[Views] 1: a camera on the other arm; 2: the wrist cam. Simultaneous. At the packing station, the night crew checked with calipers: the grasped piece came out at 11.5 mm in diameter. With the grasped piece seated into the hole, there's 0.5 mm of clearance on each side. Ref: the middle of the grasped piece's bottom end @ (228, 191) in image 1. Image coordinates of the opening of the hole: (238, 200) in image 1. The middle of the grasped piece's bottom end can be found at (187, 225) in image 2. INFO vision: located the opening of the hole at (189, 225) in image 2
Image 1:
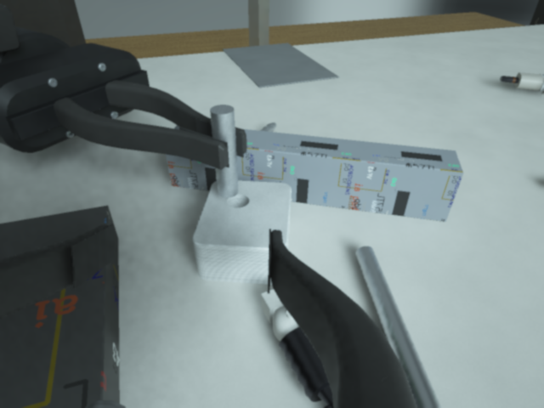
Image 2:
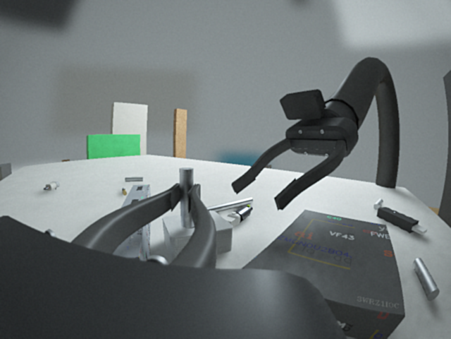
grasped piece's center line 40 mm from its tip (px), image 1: (223, 125)
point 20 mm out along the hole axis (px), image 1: (236, 170)
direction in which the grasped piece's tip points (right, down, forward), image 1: [-0.01, 0.80, 0.60]
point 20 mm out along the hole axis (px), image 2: (188, 204)
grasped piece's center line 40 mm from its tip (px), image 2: (186, 178)
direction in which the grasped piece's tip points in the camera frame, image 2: [-0.03, 0.99, 0.16]
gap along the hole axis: 3.8 mm
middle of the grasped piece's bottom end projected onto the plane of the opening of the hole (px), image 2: (188, 229)
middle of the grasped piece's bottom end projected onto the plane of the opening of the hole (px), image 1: (228, 197)

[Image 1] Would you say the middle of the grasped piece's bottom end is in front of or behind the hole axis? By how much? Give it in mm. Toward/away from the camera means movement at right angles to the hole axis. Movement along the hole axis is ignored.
behind, 4.1 mm

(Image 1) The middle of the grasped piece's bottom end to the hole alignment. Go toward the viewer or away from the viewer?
toward

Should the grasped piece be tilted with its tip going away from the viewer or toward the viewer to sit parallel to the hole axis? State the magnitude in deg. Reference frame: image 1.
0°
